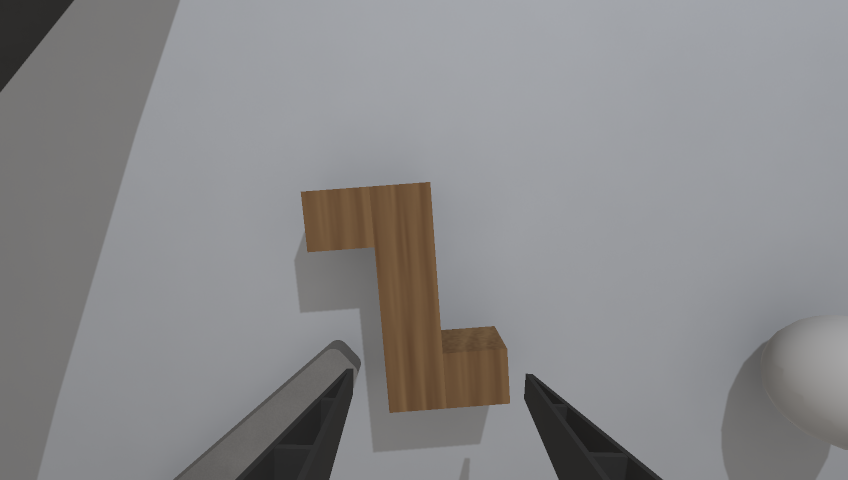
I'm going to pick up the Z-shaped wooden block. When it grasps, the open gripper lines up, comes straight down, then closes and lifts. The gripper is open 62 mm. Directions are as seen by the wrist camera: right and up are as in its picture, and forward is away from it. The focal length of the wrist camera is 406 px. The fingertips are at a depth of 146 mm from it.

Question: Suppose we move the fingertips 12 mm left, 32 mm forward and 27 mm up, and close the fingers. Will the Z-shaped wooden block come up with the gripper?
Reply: Yes.

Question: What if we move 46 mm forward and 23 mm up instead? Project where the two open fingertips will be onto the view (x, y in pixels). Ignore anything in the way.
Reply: (371, 297) and (501, 302)

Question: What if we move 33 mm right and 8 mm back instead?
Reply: (445, 389) and (626, 394)

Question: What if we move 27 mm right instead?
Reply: (429, 381) and (600, 386)

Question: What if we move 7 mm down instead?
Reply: (353, 401) and (524, 405)
